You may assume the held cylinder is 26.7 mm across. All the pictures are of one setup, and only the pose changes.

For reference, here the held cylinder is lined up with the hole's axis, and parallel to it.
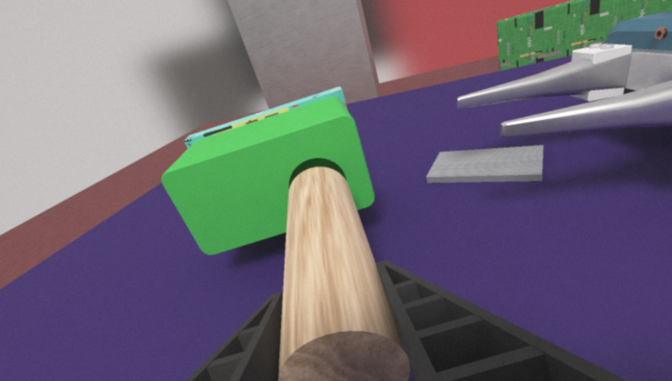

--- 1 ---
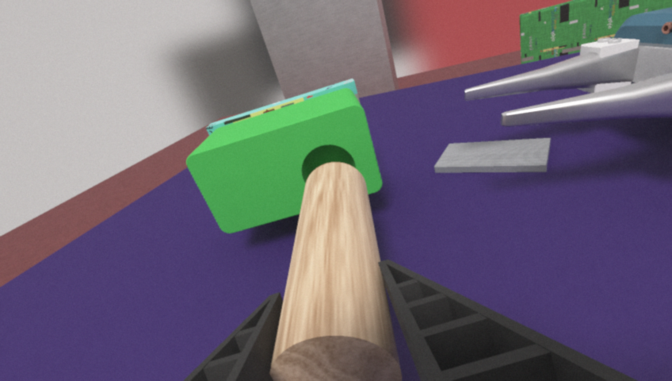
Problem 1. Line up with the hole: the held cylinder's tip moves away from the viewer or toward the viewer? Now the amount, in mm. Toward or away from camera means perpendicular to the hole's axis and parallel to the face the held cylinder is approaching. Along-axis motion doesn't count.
0.1 mm away

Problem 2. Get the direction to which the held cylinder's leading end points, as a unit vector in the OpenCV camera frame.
[0.01, -0.45, 0.89]

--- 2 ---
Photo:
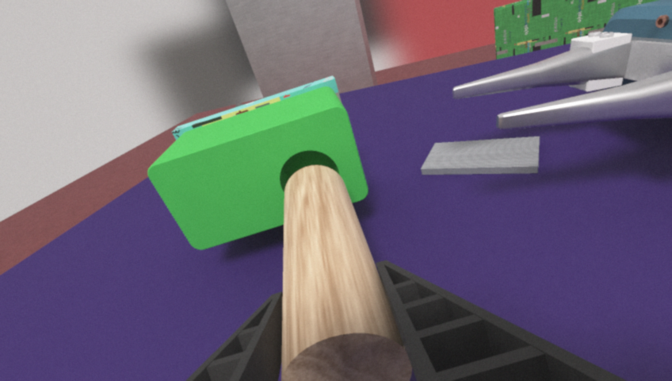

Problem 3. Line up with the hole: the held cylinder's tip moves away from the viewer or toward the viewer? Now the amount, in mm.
3.3 mm toward

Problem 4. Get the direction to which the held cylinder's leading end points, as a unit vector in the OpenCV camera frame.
[-0.12, -0.44, 0.89]

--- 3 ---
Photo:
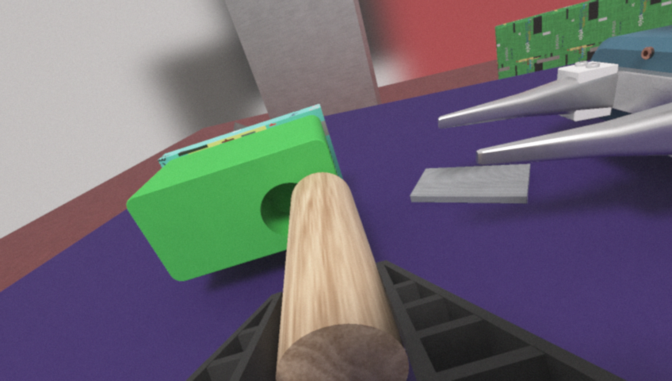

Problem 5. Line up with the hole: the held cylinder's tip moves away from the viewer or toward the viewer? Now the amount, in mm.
4.7 mm away

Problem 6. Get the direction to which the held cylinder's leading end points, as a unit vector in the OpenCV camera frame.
[-0.08, -0.38, 0.92]
